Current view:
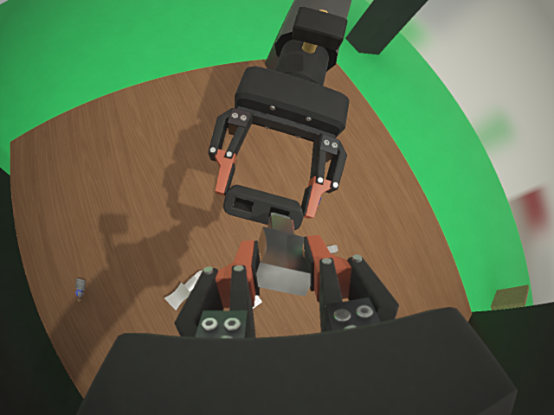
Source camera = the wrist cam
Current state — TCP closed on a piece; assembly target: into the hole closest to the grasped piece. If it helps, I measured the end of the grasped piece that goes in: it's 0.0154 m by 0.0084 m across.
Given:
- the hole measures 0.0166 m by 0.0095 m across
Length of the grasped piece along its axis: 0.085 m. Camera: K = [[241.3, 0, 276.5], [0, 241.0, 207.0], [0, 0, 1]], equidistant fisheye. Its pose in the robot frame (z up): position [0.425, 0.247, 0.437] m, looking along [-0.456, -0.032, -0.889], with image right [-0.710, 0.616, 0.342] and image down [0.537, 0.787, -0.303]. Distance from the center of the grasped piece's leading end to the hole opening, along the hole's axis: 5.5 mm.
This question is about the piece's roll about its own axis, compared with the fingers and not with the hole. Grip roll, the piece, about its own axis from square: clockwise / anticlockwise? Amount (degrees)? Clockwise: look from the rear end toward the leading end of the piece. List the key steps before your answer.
Across its leading end, its midline runs from (273, 215) to (284, 218)
Square in the fingers, that would run from (272, 217) to (285, 216)
So it's rolled about 21° clockwise
Final answer: 21° clockwise
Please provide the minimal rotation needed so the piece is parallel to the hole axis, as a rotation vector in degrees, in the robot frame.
[0, 0, 0]
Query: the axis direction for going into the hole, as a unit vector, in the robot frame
[-0.60, -0.31, -0.74]
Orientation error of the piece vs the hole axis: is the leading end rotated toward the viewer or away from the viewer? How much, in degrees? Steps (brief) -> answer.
Leading end at (279, 217)
50 mm back along its center line: (281, 247)
If it were straight, that would be at (281, 247)
The difference has a component of 0.4 px away from the viewer
At about 1.35 px/mm, that's 0.4 / 1.35 = 0.3 mm
Its rear end leans asin(0.3 / 50) = 0° that way
Final answer: 0°
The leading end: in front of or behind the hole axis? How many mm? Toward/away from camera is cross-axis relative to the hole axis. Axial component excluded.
0.0 mm
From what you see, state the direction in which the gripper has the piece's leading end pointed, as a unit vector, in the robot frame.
[-0.60, -0.32, -0.73]
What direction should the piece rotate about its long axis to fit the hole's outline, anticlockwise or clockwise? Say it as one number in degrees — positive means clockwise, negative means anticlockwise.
0
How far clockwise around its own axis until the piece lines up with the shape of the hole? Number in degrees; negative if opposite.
0
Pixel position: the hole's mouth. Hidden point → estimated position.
(278, 214)
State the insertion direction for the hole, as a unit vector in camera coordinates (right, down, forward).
[-0.02, -0.34, 0.94]
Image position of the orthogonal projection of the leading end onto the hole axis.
(278, 217)
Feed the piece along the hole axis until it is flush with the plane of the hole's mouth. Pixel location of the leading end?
(278, 214)
